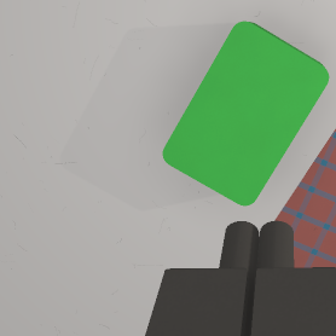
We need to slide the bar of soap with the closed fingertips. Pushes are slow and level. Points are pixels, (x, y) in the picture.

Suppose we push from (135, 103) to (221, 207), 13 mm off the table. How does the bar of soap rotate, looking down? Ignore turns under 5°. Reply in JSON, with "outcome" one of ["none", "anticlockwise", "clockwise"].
{"outcome": "anticlockwise"}
